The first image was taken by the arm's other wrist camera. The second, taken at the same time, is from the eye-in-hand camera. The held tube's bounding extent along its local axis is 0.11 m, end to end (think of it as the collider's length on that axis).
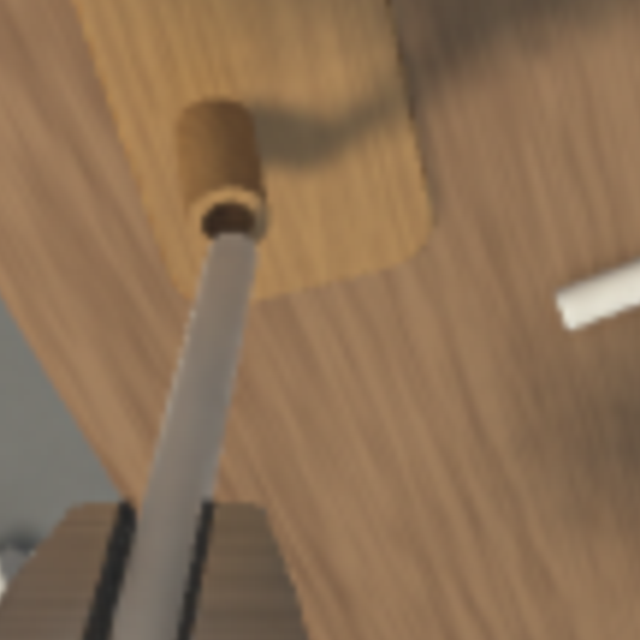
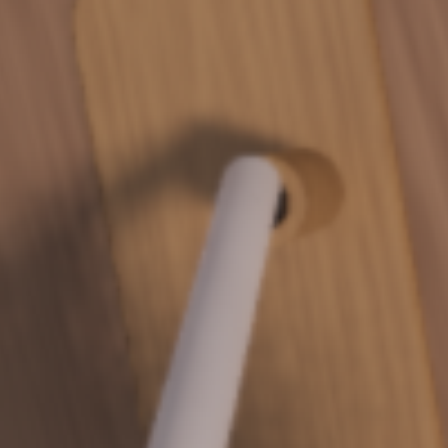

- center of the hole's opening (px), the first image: (227, 222)
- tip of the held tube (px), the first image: (232, 255)
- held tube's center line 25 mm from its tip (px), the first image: (216, 324)
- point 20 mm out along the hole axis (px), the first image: (241, 308)
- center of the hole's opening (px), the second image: (260, 202)
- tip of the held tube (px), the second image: (251, 182)
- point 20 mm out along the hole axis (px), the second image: (220, 213)
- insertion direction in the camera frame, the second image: [0.16, -0.11, 0.98]
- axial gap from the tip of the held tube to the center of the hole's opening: 4 mm
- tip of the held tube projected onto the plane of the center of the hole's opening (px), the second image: (260, 180)
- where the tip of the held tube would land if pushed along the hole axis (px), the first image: (229, 237)

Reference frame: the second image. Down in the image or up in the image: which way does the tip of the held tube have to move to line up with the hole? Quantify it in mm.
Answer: down, 3 mm

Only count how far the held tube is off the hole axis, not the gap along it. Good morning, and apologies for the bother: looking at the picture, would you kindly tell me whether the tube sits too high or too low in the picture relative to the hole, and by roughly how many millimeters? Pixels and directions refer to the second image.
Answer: Too high, by 3 mm

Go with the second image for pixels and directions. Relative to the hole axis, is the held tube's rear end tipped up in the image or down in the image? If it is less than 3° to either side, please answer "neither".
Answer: down

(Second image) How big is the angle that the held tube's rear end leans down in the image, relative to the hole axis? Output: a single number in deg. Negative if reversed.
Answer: 21

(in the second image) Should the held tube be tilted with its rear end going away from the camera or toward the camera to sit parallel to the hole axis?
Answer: away

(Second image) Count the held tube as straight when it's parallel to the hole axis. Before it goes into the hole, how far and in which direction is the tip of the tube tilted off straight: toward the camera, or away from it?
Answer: 5° away from the camera

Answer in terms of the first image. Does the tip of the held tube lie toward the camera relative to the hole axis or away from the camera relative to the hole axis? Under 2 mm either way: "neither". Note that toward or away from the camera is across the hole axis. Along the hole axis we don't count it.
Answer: away

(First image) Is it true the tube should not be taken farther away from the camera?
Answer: Yes

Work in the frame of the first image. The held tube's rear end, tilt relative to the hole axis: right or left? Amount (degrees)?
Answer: left, 9°

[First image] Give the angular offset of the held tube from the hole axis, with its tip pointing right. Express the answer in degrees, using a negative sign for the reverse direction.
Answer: 9
